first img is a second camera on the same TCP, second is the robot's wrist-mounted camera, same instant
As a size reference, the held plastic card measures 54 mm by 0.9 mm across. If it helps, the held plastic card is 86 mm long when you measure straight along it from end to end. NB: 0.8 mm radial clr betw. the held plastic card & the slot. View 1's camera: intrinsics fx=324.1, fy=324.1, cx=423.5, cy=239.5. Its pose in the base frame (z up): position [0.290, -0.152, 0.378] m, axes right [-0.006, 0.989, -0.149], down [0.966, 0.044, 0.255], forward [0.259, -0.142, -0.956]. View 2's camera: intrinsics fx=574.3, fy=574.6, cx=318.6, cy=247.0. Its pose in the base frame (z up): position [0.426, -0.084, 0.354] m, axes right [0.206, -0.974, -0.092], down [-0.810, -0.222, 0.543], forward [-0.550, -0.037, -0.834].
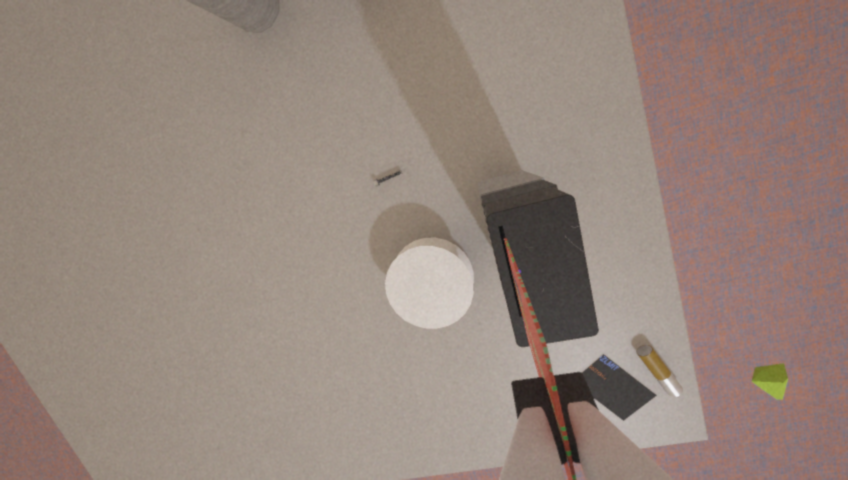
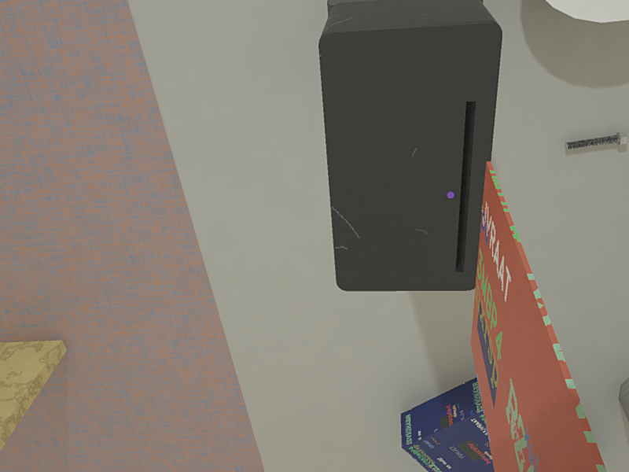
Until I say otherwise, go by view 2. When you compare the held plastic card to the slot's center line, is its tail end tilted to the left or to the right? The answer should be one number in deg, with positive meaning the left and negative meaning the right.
0
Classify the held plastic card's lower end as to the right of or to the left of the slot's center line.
Left
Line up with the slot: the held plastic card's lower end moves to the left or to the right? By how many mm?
Right, 0.6 mm
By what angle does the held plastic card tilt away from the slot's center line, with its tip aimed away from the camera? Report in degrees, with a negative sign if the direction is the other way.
0
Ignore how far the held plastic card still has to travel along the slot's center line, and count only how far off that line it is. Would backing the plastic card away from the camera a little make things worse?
Yes
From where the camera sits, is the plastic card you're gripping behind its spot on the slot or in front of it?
Behind
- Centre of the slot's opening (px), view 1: (511, 272)
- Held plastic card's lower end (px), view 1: (518, 292)
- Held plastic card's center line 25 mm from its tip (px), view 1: (526, 318)
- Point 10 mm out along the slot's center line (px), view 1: (513, 279)
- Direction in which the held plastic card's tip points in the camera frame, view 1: [0.15, -0.25, 0.96]
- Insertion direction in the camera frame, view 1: [0.15, -0.25, 0.96]
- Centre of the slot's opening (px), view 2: (464, 194)
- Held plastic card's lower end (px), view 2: (479, 261)
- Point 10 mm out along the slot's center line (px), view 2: (469, 211)
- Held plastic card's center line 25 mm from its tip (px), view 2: (495, 327)
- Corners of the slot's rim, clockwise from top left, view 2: (466, 101), (476, 101), (463, 272), (455, 272)
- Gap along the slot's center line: 31.7 mm
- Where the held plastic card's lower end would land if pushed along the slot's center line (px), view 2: (464, 200)
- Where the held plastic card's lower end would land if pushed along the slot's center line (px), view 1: (510, 269)
